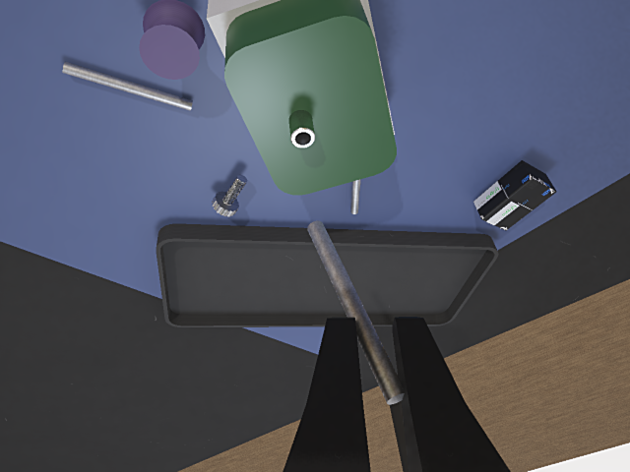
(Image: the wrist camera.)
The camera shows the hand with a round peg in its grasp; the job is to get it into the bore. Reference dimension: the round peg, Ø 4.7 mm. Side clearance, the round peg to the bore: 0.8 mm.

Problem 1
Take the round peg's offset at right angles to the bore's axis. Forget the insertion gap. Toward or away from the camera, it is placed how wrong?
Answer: Too much toward the camera

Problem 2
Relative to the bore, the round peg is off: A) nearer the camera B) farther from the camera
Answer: A

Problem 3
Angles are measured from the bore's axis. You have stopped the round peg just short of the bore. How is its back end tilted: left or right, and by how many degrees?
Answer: Right, 13.6°

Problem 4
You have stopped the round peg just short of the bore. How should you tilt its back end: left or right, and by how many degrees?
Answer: Left, 13.6°

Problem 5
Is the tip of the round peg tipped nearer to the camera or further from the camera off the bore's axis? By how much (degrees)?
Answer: 1.3 degrees nearer

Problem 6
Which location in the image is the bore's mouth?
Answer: (303, 138)

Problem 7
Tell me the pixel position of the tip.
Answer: (315, 226)

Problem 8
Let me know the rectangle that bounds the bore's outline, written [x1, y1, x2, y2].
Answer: [294, 131, 311, 145]

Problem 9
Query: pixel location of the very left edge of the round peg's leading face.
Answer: (307, 229)

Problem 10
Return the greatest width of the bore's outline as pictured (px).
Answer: 17

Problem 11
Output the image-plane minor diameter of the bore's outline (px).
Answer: 14

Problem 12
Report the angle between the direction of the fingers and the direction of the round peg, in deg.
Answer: 18.4

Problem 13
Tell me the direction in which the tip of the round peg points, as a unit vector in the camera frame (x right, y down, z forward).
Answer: [-0.33, -0.71, 0.62]

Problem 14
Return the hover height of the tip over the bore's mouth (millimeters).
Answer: 49

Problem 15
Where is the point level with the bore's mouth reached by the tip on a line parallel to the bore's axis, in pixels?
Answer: (301, 123)

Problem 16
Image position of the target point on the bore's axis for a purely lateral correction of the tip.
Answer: (317, 242)

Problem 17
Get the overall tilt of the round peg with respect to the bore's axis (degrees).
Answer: 13.6
